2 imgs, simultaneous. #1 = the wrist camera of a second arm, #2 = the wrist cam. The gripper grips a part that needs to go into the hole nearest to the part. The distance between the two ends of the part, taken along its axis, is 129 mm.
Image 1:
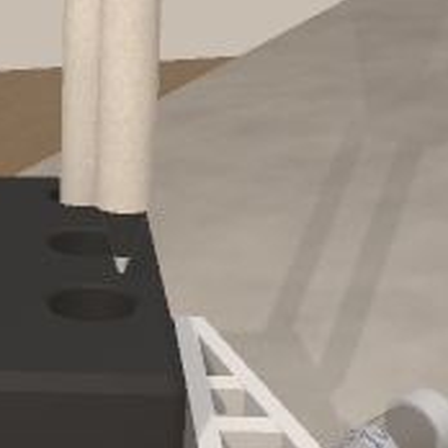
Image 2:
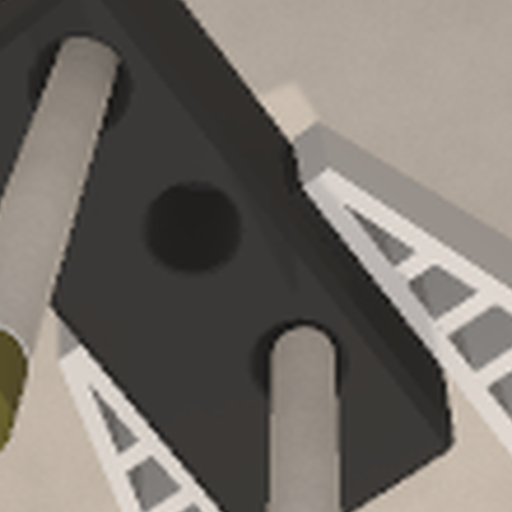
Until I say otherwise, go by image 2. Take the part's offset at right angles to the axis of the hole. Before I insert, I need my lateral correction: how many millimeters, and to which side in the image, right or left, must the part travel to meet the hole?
1 mm, left

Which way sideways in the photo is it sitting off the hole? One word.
right

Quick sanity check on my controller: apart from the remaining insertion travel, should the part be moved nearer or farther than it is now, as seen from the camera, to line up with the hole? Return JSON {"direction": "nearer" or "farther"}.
{"direction": "farther"}

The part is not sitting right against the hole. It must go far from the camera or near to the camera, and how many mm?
Far from the camera, by 6 mm.
